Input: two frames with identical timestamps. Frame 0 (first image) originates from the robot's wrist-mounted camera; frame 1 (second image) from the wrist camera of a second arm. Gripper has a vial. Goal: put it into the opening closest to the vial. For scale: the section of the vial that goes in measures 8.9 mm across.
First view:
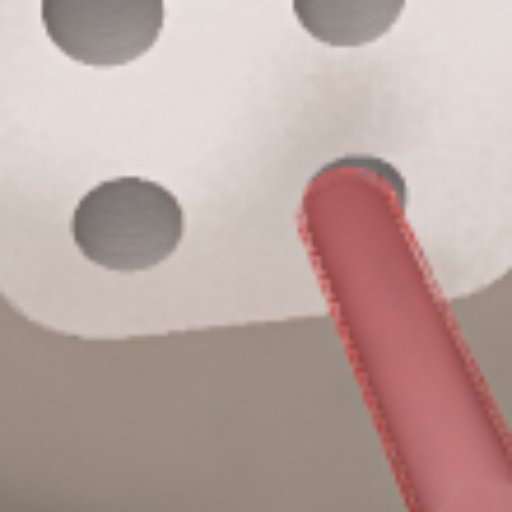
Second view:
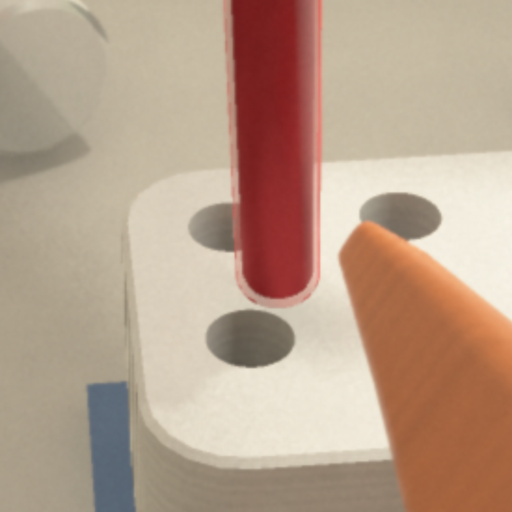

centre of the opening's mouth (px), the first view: (355, 202)
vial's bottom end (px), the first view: (344, 207)
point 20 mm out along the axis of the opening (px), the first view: (398, 325)
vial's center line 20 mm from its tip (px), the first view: (404, 346)
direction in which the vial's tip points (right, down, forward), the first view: [-0.31, -0.62, 0.72]
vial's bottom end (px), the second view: (278, 282)
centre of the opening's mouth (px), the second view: (250, 338)
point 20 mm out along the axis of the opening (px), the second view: (253, 184)
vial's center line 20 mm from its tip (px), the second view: (275, 130)
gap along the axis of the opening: 5.8 mm
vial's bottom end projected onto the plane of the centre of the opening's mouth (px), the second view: (276, 324)
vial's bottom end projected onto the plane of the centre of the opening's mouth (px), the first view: (332, 174)
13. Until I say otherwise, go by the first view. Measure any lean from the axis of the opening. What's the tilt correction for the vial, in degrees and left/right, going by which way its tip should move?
2.8° right
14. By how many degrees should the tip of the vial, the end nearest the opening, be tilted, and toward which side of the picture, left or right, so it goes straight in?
2.8° to the right
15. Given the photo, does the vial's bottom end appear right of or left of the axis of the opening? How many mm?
1.1 mm left
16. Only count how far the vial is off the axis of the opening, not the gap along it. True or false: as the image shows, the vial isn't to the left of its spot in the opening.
False
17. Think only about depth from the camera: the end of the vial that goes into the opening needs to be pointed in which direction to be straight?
Away from the camera
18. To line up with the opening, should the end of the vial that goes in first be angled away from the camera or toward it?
away
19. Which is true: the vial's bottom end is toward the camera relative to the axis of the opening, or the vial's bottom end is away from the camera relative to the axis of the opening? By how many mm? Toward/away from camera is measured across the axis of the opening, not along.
3.5 mm toward
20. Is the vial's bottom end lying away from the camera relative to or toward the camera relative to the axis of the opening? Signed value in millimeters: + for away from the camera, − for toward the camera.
-3.5
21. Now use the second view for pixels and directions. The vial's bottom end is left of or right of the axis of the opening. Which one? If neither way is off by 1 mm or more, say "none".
right
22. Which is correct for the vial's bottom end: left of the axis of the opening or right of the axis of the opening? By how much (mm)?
2.8 mm right
